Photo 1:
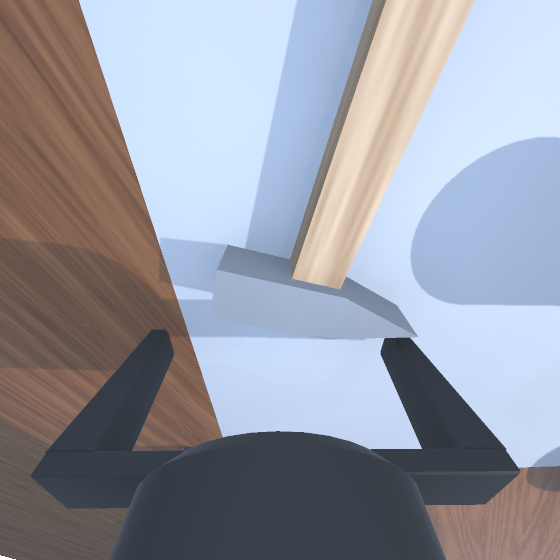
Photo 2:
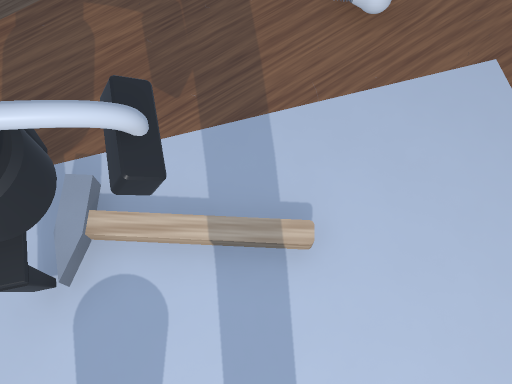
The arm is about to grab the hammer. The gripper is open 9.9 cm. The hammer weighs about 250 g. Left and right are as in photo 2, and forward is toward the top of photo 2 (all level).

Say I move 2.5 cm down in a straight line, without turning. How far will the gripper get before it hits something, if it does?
About 0.9 cm
